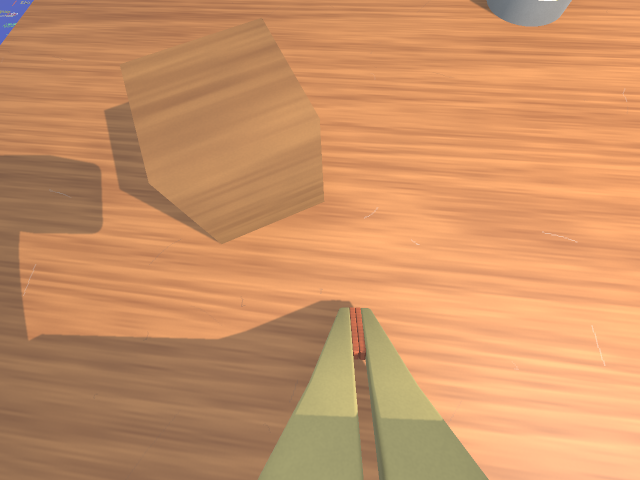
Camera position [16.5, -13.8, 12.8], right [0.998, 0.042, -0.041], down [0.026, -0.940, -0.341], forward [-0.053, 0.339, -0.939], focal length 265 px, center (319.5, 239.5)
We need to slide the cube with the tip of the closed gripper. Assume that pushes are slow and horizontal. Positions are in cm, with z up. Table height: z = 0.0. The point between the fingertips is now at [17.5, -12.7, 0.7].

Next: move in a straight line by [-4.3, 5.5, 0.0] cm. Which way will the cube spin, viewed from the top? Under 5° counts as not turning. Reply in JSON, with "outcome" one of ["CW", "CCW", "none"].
{"outcome": "none"}

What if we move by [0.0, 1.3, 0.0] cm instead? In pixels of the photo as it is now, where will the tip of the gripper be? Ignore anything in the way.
[354, 282]

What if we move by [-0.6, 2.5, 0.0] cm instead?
[341, 256]

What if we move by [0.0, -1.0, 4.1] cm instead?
[366, 332]

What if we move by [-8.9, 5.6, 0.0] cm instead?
[184, 195]

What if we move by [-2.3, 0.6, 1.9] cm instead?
[299, 288]

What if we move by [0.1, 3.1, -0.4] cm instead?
[355, 246]
